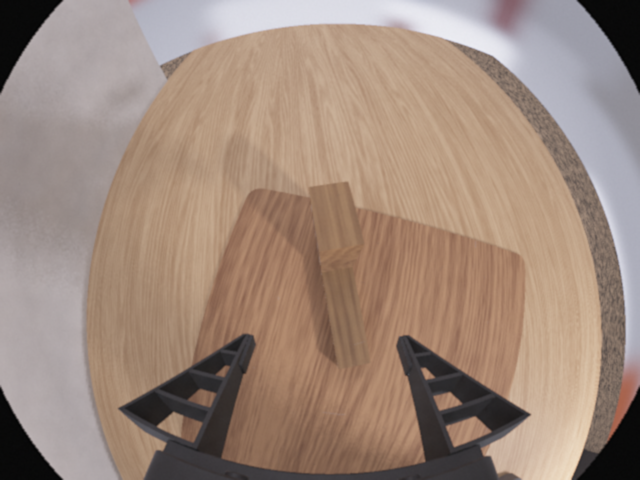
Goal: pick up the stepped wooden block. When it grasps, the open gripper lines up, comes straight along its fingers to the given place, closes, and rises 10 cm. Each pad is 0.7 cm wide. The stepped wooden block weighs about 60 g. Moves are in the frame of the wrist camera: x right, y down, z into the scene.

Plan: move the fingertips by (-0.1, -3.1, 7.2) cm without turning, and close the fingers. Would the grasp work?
Yes.
